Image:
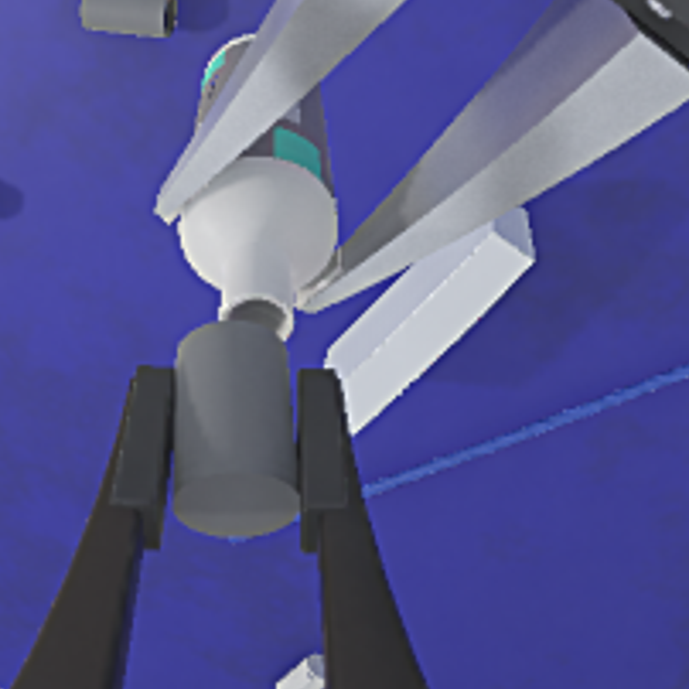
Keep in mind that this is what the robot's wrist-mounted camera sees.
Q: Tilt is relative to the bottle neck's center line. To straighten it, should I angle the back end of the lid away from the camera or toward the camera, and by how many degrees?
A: Toward the camera, 9.6 degrees

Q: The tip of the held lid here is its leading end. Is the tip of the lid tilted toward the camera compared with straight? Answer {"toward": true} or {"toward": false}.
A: {"toward": true}

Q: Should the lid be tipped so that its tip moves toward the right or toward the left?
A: Its tip should move toward the right.

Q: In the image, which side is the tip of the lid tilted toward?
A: Left

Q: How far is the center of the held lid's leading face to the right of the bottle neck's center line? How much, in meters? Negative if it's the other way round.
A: -0.0039

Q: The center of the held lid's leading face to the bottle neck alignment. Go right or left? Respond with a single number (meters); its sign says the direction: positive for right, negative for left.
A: 0.0039

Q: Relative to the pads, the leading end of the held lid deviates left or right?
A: left
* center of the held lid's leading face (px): [232, 355]
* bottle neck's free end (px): [256, 322]
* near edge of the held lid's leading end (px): [233, 319]
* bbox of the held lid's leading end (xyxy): [176, 319, 287, 389]
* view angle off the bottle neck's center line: 35.7°
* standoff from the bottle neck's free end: 0.0071 m
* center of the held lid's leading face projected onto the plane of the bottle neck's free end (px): [233, 331]
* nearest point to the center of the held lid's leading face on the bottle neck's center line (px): [256, 346]
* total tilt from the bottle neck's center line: 10.1°
